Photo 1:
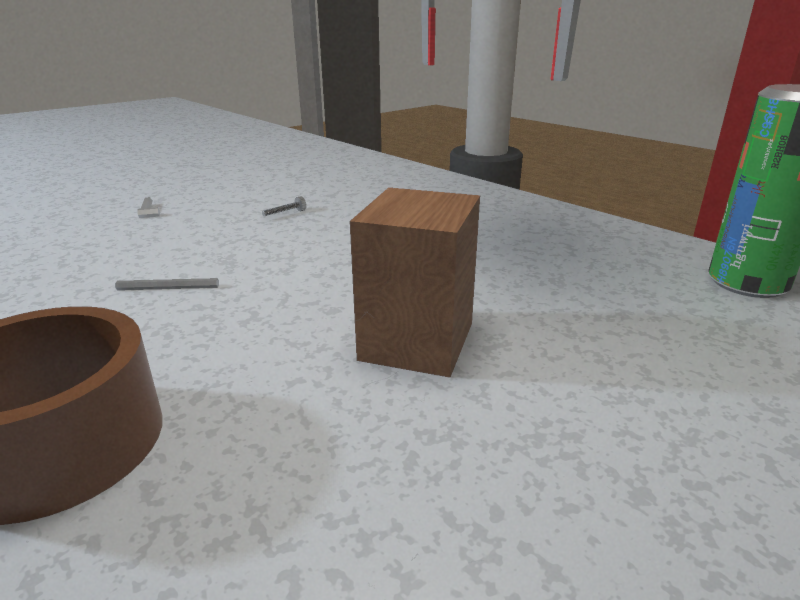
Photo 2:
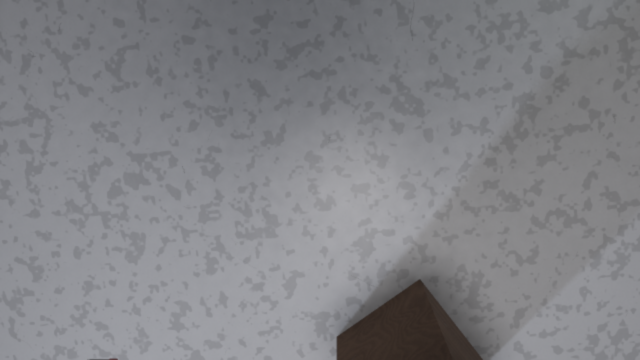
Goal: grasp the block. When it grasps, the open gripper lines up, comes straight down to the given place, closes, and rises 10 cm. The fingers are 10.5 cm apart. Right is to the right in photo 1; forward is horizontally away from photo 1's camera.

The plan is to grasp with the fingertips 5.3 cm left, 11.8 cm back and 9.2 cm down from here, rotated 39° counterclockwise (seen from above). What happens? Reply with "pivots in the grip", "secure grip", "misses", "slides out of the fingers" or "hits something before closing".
misses
